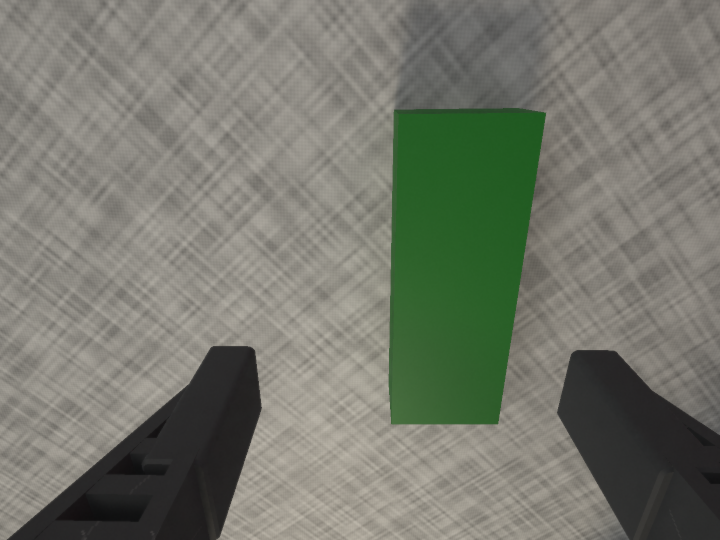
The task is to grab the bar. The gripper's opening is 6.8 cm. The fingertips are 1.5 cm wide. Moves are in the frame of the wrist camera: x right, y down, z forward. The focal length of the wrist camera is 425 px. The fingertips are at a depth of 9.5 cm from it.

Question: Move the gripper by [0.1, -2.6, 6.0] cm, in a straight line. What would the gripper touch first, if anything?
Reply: The bar

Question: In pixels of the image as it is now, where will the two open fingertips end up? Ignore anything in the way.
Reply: [301, 265] and [487, 266]

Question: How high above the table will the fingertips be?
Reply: 2.0 cm

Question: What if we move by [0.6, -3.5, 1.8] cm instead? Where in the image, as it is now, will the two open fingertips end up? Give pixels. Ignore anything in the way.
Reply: [296, 230] and [552, 232]

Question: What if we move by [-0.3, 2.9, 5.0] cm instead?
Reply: [285, 425] and [484, 428]

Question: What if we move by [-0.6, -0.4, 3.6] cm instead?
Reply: [267, 335] and [487, 338]

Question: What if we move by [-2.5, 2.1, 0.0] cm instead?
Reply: [147, 470] and [450, 475]
